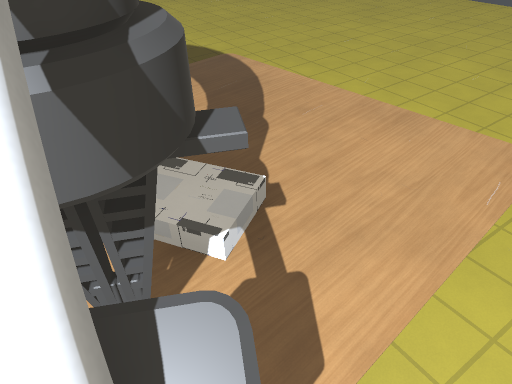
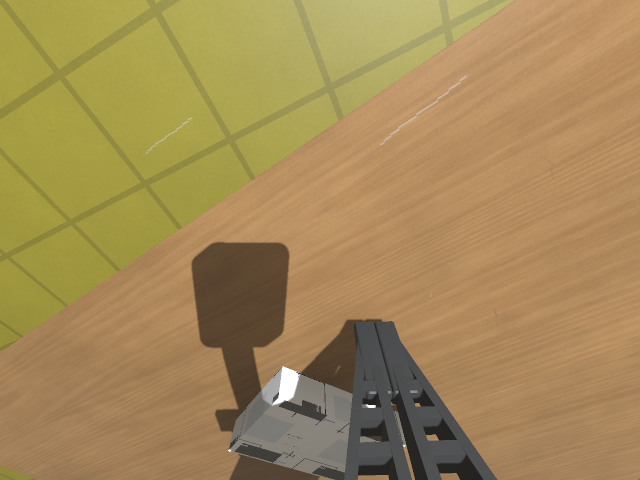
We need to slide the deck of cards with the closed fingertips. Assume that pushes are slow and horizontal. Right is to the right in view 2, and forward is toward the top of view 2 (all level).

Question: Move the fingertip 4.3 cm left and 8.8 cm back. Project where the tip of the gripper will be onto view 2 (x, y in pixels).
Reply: [288, 433]

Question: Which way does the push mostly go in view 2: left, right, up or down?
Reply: down

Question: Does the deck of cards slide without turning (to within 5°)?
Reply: No.
